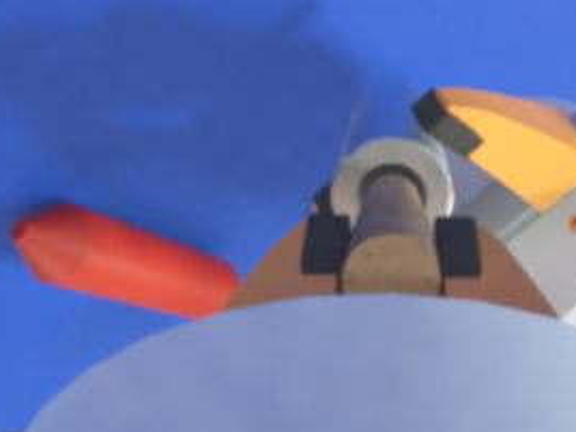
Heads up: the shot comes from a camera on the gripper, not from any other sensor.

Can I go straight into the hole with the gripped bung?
Yes. It's lined up and straight, so slide it straight in.
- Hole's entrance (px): [391, 197]
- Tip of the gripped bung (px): [392, 200]
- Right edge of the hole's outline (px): [427, 198]
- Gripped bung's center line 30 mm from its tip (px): [391, 260]
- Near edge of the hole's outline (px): [392, 162]
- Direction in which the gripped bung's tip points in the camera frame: [0.00, -0.30, 0.95]
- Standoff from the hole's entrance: 1.5 mm
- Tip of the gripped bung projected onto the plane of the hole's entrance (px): [392, 197]
